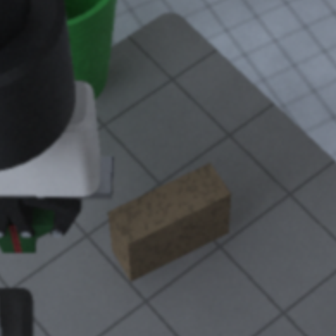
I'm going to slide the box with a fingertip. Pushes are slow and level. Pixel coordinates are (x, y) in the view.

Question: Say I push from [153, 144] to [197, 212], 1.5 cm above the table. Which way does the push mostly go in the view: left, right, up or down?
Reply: down

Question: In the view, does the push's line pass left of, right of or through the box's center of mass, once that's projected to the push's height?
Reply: Right of it

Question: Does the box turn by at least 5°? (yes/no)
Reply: yes
